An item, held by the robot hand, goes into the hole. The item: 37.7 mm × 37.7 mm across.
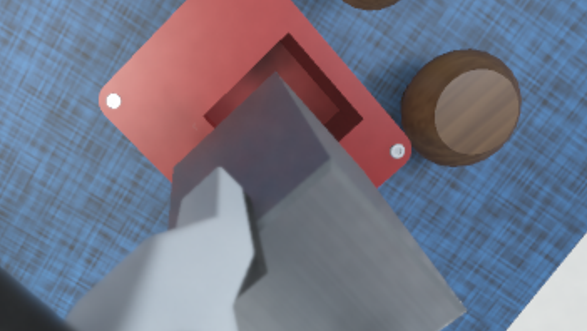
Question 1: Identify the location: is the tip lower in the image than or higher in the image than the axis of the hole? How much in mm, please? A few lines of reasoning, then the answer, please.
Tip at (268, 168), hole at (283, 117)
Gap along the axis ≈ 41.3 mm
Pushed straight in, it lands at (253, 148)
Its miss has a component of 31.1 px down in the image
Scale that way ≈ 3.02 px/mm
Offset = 31.1 / 3.02 = 10.3 mm
Answer: Lower, 10.3 mm
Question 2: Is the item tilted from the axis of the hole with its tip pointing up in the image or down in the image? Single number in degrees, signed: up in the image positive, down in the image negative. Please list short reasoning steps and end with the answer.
Tip at (268, 168)
50 mm back along its center line: (290, 235)
If it were straight, that would be at (295, 205)
The difference has a component of 31.3 px down in the image
At about 4.56 px/mm, that's 31.3 / 4.56 = 6.9 mm
Its tail end leans asin(6.9 / 50) = 8° that way, so its tip points up in the image
Answer: 8
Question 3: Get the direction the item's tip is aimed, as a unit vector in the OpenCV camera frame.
[0.01, -0.44, 0.90]
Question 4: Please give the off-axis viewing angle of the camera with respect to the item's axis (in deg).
18 degrees
